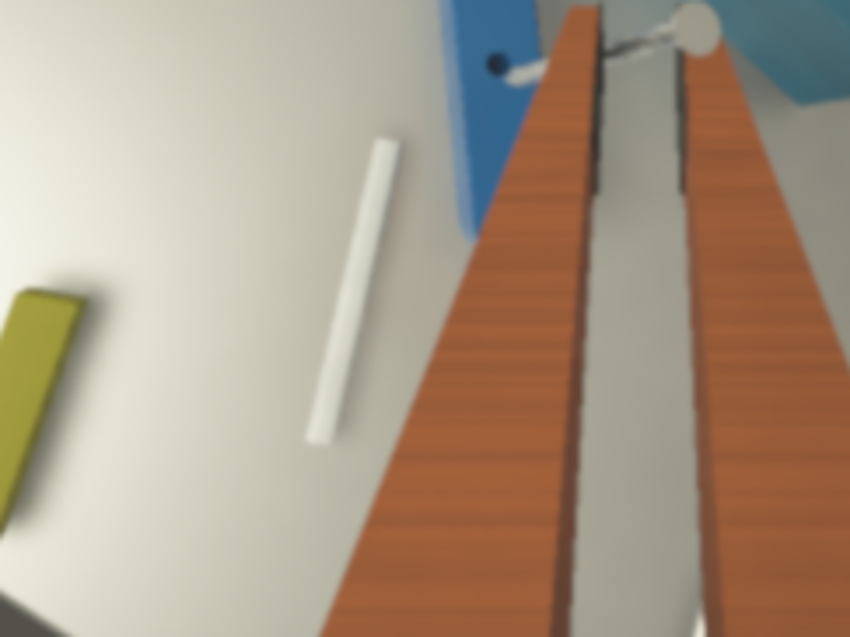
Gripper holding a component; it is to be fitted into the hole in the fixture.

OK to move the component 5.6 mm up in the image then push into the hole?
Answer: No. Swing the component's back end 15° left, pivoting on its tip. Then make that move, and push it straight in.
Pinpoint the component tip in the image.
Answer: (507, 80)
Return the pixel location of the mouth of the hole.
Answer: (498, 64)
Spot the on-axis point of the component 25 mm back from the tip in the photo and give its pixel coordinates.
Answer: (555, 67)
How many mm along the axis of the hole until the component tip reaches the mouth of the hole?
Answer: Unclear when looking along the axis: roughly 0 to 22 mm. A side view would help.
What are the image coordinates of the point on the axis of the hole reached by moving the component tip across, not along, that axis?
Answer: (507, 57)
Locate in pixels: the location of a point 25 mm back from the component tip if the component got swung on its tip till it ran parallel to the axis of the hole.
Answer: (525, 69)
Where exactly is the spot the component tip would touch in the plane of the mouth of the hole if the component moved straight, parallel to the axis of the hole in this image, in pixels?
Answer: (497, 86)
